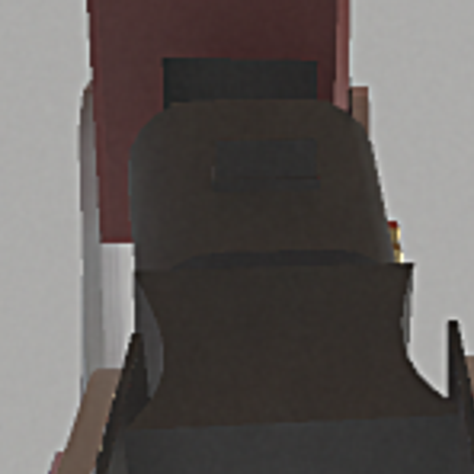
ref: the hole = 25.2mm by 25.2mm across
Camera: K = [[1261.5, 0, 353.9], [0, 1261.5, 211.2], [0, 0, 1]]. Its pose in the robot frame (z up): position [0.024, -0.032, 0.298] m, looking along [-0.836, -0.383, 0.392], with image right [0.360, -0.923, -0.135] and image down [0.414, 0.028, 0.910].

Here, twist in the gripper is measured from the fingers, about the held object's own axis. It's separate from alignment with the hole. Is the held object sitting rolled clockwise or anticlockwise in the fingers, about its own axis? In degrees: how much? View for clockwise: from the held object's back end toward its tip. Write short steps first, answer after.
Across its tip, its midline runs from (182, 167) to (316, 164)
Square in the fingers, that would run from (182, 171) to (316, 160)
So it's rolled about 4° clockwise
So: 4° clockwise

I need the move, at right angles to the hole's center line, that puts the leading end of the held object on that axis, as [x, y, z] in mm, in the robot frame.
[-0.7, 2.1, -2.6]

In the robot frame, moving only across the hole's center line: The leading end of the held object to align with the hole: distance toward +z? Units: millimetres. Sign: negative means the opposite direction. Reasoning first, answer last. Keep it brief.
Move to the right ≈ -2.2 mm, along [0.33, -0.94, 0.03]
Move further from the camera ≈ -2.5 mm, along [-0.04, 0.02, 1.00]
z: -2.2 × 0.03 + -2.5 × 1.0 = -2.6 mm
So: -2.6

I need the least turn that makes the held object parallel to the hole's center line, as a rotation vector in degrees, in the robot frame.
[0, 0, 6]

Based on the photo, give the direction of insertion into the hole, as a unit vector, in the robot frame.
[-0.94, -0.34, -0.03]

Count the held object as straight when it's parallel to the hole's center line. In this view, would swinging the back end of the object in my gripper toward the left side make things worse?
No

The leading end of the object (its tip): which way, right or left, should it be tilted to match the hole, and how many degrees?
Right, 6°

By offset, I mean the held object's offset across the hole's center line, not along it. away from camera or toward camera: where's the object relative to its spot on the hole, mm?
away from camera, 2.5 mm
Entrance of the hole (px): (240, 131)
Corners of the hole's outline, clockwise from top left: (162, 56), (317, 60), (314, 201), (166, 198)
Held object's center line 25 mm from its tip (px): (259, 236)
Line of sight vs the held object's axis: 24°
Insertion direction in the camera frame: [-0.03, -0.43, 0.90]
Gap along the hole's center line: 8.2 mm
